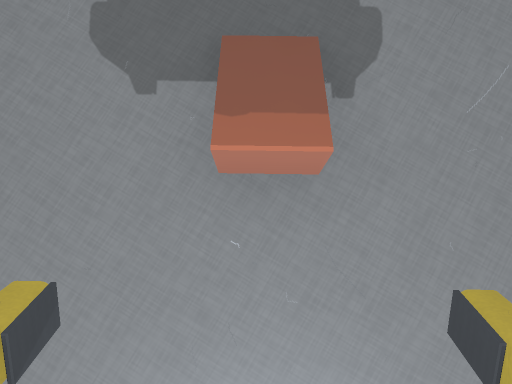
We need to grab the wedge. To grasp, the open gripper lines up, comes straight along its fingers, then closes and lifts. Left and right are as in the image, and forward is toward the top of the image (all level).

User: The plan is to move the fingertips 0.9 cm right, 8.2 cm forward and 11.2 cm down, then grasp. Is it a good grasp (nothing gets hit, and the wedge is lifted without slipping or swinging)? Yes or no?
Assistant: Yes

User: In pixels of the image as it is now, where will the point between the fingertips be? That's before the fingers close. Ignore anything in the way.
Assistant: (272, 115)

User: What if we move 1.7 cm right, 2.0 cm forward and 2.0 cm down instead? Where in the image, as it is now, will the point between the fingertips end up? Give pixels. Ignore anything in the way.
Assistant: (321, 224)

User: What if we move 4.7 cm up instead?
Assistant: (253, 336)
